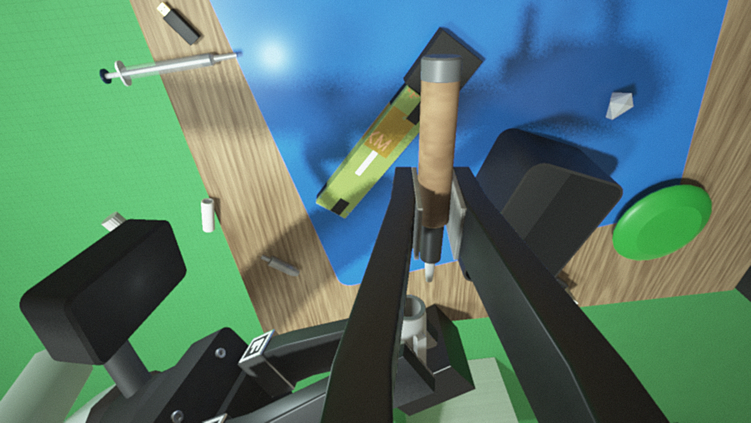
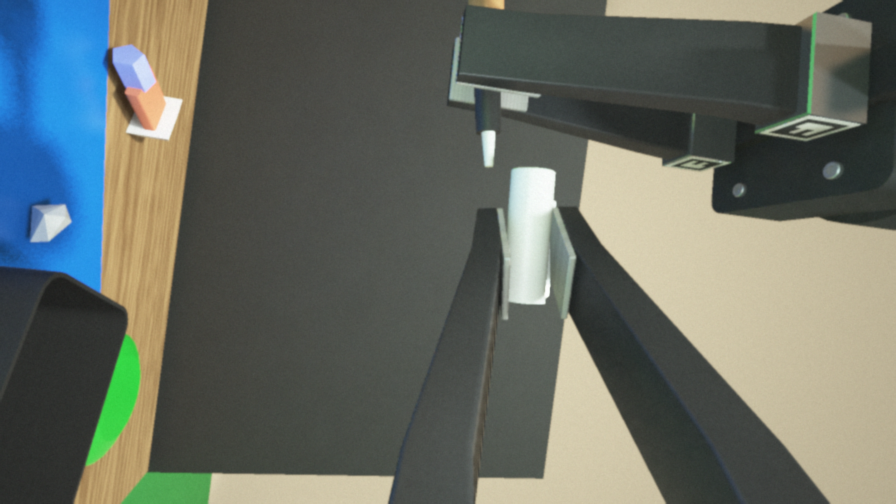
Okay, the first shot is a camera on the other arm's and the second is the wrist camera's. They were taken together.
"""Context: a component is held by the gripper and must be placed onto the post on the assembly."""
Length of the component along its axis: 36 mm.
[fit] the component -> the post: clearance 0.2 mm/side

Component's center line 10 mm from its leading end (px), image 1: (408, 326)
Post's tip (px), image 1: (429, 280)
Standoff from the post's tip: 2.8 mm
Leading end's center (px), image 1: (408, 307)
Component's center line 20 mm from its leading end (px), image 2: (527, 243)
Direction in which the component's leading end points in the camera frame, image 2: [0.08, -1.00, -0.01]

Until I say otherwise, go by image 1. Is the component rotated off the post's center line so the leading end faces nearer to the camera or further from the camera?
Nearer

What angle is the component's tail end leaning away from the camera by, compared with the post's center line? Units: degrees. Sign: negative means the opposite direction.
5

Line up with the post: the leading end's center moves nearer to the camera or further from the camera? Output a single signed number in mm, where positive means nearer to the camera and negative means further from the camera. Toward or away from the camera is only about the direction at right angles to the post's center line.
-11.5
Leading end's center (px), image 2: (533, 170)
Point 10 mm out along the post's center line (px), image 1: (427, 301)
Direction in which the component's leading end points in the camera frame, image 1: [-0.07, -0.84, -0.54]
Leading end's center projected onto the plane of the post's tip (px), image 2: (533, 160)
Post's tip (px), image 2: (488, 166)
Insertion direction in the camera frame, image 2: [-0.02, -1.00, 0.03]
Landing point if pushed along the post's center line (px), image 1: (408, 300)
